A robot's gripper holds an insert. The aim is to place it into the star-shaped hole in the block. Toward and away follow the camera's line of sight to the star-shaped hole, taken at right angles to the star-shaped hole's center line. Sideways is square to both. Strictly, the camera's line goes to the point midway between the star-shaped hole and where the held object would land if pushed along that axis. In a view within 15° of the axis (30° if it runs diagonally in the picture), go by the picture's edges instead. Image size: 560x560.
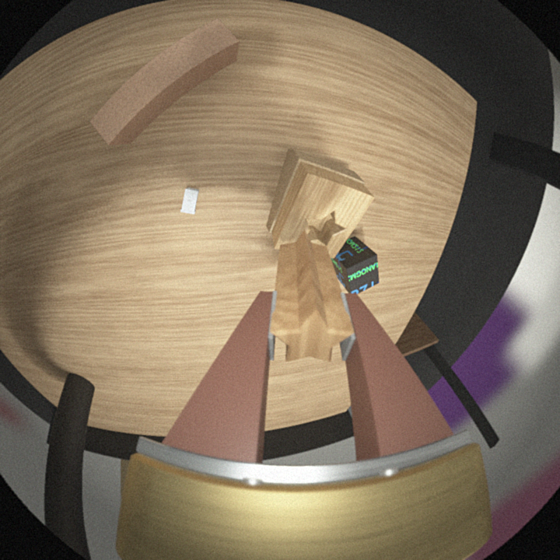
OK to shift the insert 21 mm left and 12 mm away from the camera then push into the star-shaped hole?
No. That move goes the wrong way. Tilt the insert's back end 2 degrees right and 22 degrees away from the camera, pivoting on its tip. Twist it 18 degrees clockwise, as seen from its back end. Shift the insert 21 mm right and 12 mm away from the camera. Then guide it straight in.
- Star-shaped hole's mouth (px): [323, 230]
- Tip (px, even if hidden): [302, 251]
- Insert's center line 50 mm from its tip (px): [307, 292]
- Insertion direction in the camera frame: [-0.15, -0.77, 0.62]
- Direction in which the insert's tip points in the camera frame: [0.03, -0.52, 0.85]
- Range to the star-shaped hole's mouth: 18.4 cm
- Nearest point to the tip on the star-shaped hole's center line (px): [333, 252]
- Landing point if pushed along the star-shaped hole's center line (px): [296, 229]
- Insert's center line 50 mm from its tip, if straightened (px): [319, 311]
